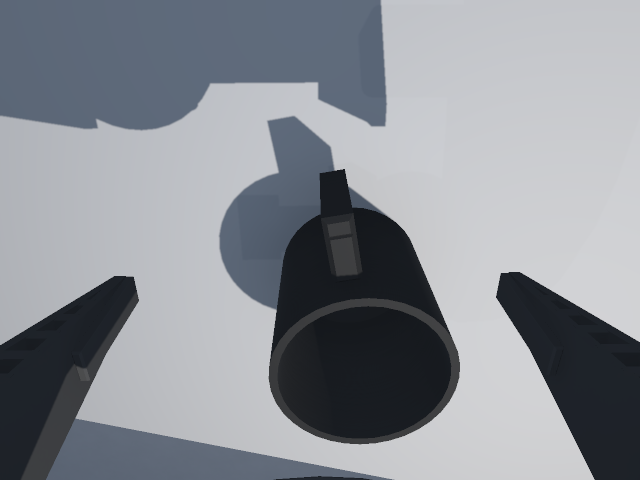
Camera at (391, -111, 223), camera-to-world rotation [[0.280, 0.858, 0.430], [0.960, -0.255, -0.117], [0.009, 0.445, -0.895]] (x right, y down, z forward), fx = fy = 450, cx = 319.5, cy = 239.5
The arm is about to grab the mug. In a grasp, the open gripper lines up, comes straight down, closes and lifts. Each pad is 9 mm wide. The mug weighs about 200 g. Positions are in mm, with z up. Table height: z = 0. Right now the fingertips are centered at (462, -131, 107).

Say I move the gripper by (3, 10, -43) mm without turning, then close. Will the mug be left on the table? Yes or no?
No

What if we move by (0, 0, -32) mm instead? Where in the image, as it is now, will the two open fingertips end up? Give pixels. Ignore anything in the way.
(168, 241) and (466, 238)

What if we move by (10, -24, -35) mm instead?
(125, 275) and (407, 273)

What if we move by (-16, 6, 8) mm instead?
(119, 250) and (523, 247)

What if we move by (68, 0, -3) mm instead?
(221, 430) and (514, 427)
